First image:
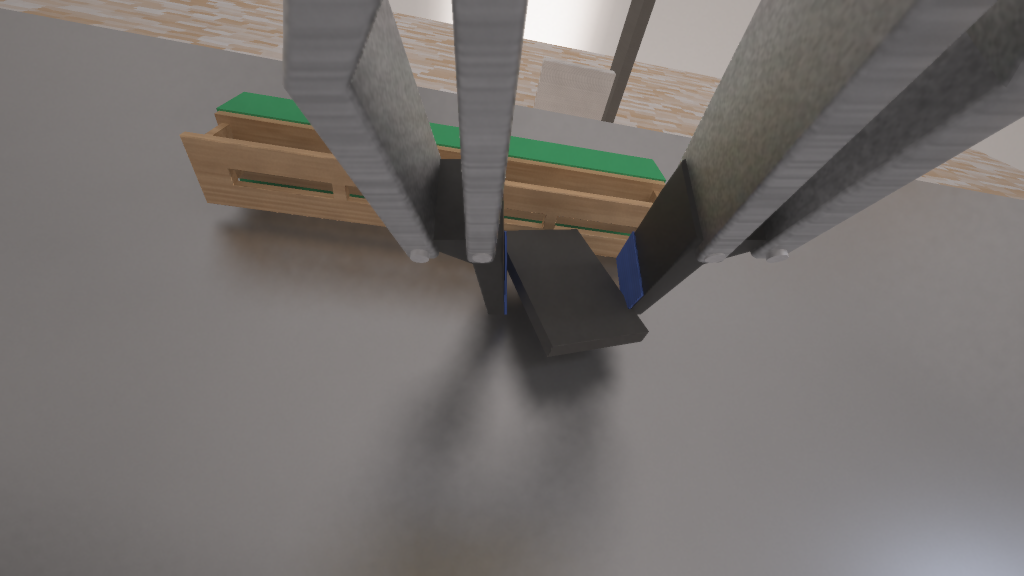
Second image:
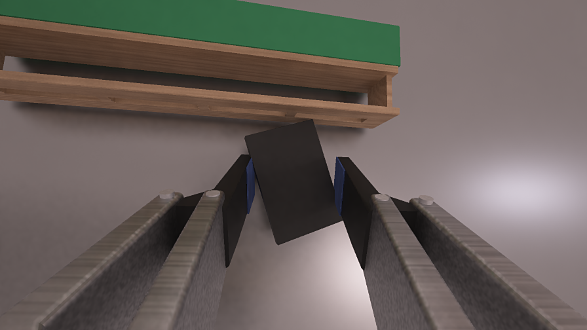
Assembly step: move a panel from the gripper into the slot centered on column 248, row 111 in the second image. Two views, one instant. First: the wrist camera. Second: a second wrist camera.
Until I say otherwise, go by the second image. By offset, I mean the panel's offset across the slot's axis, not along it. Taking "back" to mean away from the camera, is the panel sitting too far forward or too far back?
too far back
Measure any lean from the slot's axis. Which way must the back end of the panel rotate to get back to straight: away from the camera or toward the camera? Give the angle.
Toward the camera, 4°
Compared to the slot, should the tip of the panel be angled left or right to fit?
Right.
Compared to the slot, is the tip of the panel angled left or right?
Left.
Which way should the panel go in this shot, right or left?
It should go left.
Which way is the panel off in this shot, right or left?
It's off to the right.
